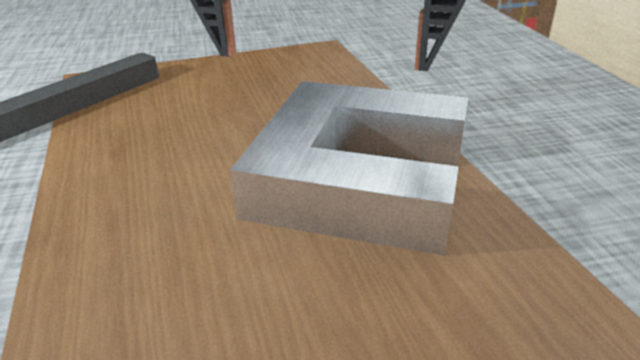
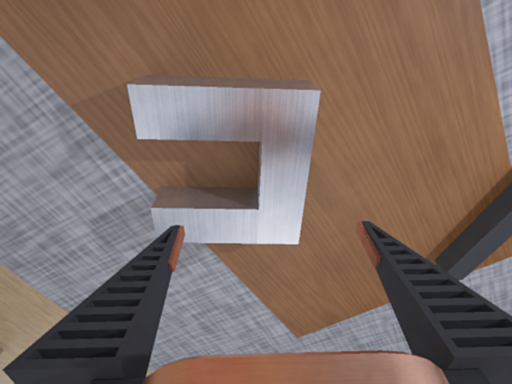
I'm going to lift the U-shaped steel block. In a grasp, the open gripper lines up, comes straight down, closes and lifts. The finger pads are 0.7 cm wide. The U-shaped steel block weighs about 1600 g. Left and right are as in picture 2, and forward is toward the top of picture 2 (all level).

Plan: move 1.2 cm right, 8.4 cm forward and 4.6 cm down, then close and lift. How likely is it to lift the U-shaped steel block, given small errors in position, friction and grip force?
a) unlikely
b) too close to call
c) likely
a

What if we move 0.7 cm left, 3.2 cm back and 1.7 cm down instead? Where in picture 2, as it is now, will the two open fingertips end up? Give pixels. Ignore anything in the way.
[185, 251] and [329, 248]

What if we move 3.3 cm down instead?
[194, 197] and [340, 194]

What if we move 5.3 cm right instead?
[278, 228] and [448, 224]

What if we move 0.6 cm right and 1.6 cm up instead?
[191, 249] and [378, 244]

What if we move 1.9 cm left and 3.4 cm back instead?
[160, 273] and [315, 269]

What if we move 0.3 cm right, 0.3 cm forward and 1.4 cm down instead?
[193, 211] and [354, 208]

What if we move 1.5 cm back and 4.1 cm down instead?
[198, 210] and [333, 207]

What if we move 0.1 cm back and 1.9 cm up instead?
[177, 254] and [368, 250]
